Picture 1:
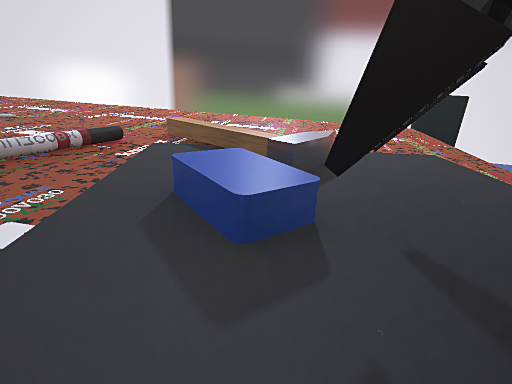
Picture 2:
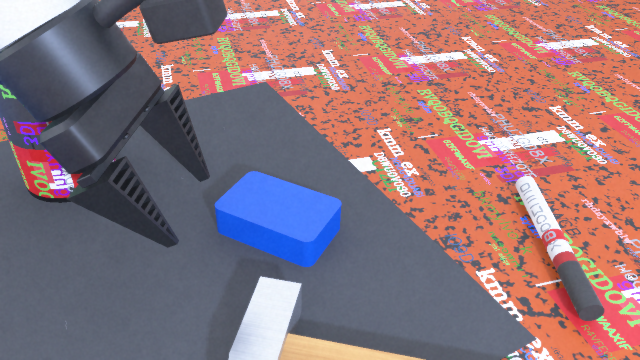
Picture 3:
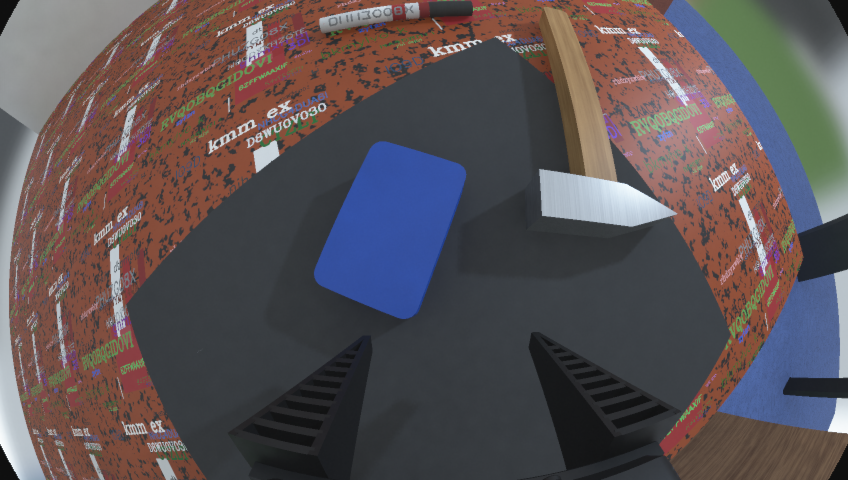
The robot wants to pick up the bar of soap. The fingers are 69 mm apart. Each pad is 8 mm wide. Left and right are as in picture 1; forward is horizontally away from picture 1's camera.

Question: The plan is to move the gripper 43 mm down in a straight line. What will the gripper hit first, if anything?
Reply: The table
